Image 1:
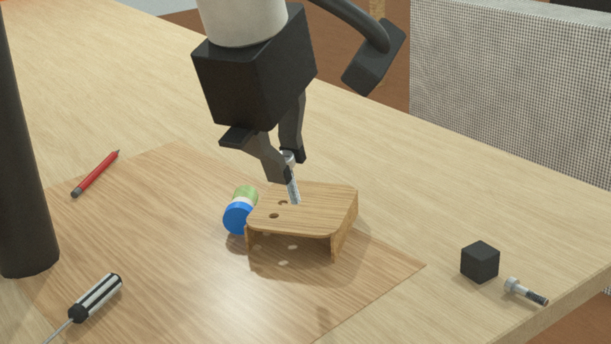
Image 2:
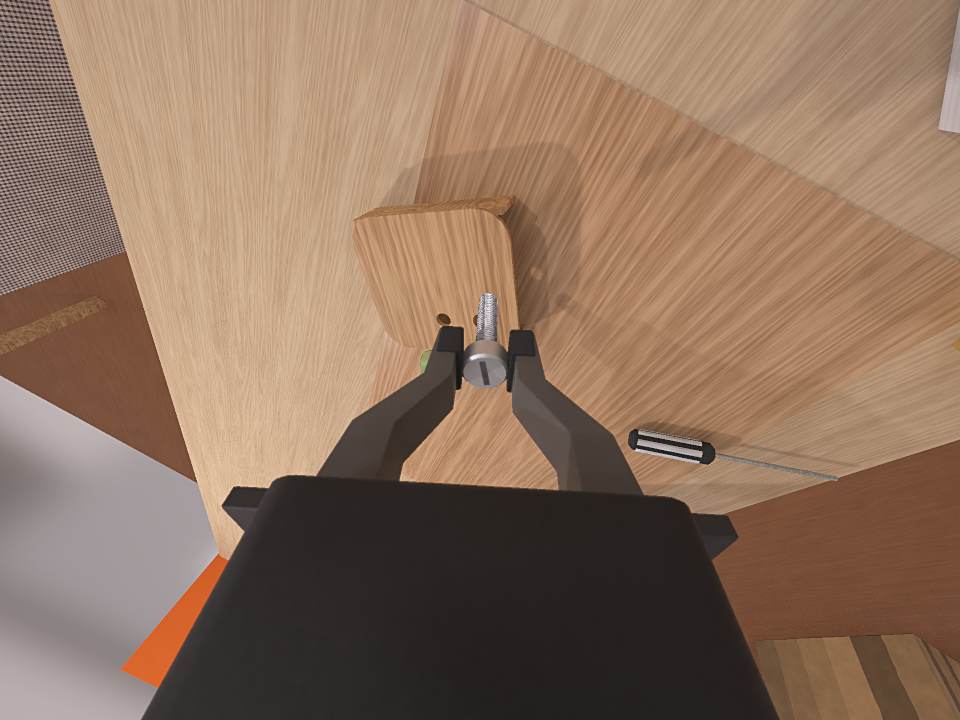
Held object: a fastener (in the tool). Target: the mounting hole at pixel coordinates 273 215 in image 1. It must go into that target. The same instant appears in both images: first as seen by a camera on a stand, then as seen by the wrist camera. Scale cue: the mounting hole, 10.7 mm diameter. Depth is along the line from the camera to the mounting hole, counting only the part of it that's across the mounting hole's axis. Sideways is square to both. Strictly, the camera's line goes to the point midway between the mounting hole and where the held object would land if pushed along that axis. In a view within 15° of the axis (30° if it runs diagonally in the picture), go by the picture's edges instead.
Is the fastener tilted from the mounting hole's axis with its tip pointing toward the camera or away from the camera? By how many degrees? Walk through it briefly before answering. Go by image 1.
If it were straight, the fastener would be seen about 61° from end-on
It's seen about 48° from end-on
Its rear end leans 61 - 48 = 13° toward the camera, so its tip points away from the camera
So: 13° away

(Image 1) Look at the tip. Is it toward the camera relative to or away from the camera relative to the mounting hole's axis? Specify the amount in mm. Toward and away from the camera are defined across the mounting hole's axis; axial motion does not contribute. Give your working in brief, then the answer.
Image 1: tip at [295, 201], mounting hole at [273, 215]
Image 2: tip at [488, 300], mounting hole at [480, 321]
Let g be the gap along the axis, d the offset away from image 1's camera, and s the offset to the right in image 1
s ≈ 22.6 mm
In image 1 it looks 11.3 mm out along the axis: 0.86 g + 0.51 d - 0.01 s = 11.3
In image 2 it looks -1.7 mm across the axis (right is positive): -0.56 d - 0.83 s = -1.7
Solving: g = 31.5 mm, d = -30.5 mm
So: 30.5 mm toward

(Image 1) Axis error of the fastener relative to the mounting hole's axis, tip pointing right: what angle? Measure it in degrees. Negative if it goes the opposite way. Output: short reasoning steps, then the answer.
Tip at [295, 201]
20 mm back along its center line: [291, 186]
If it were straight, that would be at [294, 182]
The difference has a component of 3.2 px left
At about 1.08 px/mm, that's 3.2 / 1.08 = 3.0 mm
Its rear end leans asin(3.0 / 20) = 9° that way, so its tip points right
So: 9
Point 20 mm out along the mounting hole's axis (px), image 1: [272, 198]
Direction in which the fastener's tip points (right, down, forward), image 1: [0.19, 0.75, 0.63]
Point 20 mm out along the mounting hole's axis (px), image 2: [470, 338]
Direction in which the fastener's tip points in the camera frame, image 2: [0.05, -0.65, 0.76]
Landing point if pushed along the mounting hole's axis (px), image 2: [503, 275]
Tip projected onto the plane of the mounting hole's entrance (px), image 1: [297, 229]

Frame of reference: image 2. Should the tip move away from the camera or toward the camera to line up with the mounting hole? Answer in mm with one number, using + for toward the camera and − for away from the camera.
-37.9

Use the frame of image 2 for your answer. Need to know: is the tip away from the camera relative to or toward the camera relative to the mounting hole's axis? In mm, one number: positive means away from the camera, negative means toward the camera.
-37.9

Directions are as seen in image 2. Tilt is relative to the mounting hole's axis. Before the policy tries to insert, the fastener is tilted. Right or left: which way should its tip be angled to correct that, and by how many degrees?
Right, 14 degrees
